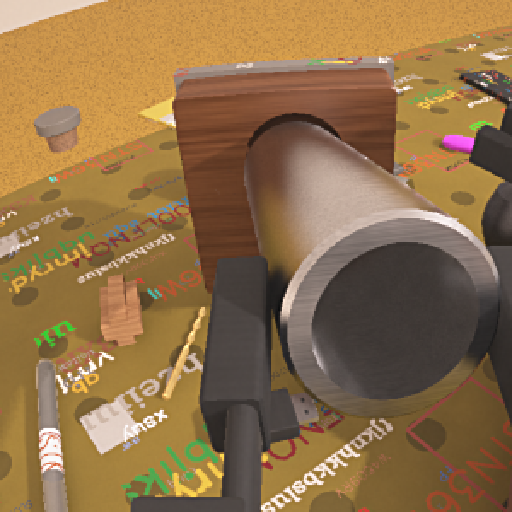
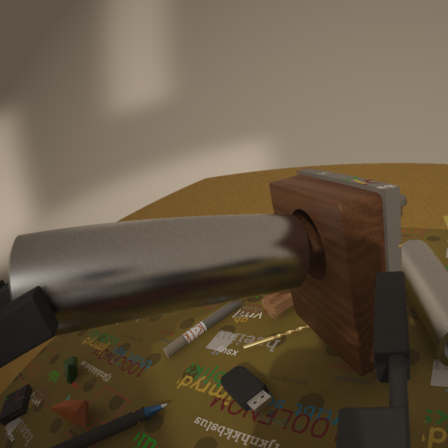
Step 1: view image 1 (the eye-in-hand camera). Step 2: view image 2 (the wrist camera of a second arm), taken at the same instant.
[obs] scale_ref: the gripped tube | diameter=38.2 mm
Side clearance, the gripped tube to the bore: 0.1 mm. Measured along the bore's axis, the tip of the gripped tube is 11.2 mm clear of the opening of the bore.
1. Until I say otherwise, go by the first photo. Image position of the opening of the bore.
[295, 158]
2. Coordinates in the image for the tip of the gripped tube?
[295, 172]
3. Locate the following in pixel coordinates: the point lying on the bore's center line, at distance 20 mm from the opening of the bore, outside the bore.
[296, 185]
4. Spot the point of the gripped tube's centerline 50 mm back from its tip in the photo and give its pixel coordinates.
[319, 206]
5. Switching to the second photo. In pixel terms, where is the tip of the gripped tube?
[287, 252]
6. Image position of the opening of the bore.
[307, 245]
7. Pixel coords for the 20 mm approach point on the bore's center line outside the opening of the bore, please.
[271, 258]
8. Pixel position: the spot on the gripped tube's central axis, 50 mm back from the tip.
[190, 262]
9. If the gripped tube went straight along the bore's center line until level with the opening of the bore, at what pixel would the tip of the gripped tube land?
[307, 245]
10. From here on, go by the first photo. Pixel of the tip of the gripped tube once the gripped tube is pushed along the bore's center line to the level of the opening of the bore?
[295, 158]
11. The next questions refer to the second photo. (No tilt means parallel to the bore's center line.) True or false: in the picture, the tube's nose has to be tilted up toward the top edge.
True
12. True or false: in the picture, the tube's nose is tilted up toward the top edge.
False
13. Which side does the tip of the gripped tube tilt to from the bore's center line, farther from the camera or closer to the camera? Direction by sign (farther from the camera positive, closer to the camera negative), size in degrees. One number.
+14
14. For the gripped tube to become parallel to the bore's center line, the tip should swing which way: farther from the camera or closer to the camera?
Closer
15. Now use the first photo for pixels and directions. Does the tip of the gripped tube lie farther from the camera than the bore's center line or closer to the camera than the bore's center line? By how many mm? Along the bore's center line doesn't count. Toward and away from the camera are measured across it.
0.0 mm
